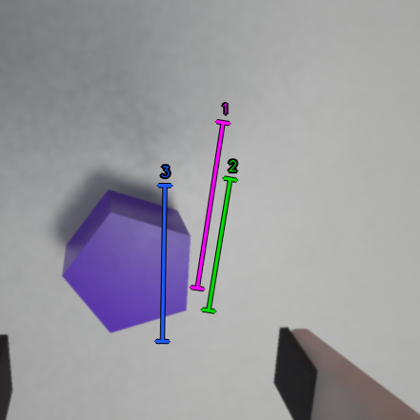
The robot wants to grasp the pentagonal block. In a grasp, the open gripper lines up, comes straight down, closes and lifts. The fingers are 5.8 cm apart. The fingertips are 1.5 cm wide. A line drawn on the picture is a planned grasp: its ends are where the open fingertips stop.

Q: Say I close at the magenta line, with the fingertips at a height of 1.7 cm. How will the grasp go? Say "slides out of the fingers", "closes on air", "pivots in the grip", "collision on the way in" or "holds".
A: collision on the way in
